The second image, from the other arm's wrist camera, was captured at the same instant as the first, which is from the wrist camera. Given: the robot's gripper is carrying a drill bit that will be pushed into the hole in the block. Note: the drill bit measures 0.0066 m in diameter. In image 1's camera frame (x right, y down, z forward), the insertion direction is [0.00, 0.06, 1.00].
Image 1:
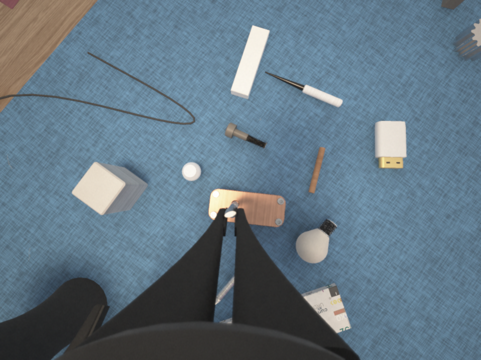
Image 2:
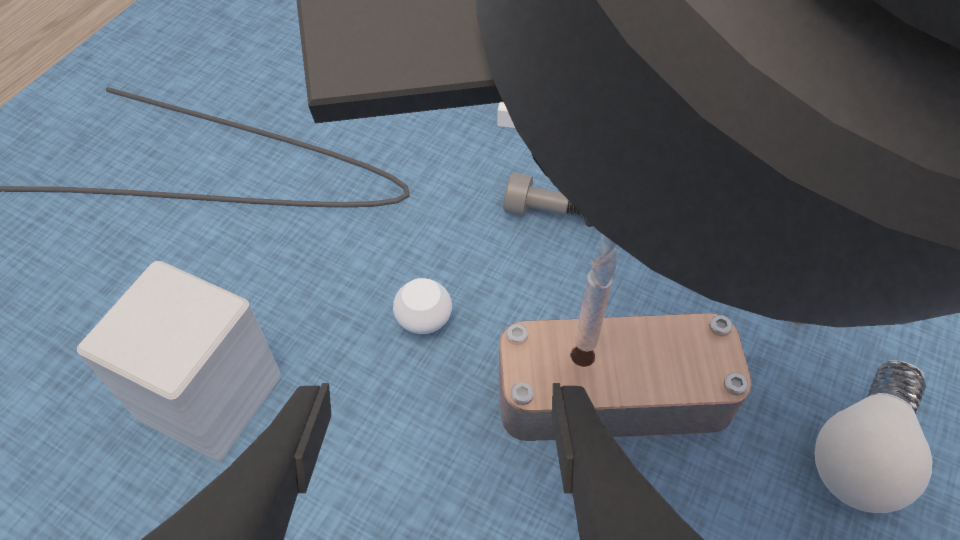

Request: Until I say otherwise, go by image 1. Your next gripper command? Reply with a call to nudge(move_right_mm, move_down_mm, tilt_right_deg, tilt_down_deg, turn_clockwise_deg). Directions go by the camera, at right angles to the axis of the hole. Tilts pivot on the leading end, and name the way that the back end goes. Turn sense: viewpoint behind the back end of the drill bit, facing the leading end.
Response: nudge(-0.1, 0.1, 0, 0, 0)
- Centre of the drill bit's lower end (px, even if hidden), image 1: (234, 204)
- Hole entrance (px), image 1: (235, 204)
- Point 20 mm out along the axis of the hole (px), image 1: (234, 205)
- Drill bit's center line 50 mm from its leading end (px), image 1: (232, 209)
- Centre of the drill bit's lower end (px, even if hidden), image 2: (586, 342)
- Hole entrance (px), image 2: (583, 355)
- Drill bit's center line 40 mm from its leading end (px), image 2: (603, 263)
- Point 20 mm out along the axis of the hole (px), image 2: (590, 320)
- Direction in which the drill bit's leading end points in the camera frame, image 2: [0.00, 0.57, 0.82]
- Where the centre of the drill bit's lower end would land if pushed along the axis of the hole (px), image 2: (583, 355)
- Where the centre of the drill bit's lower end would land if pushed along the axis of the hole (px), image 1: (235, 204)
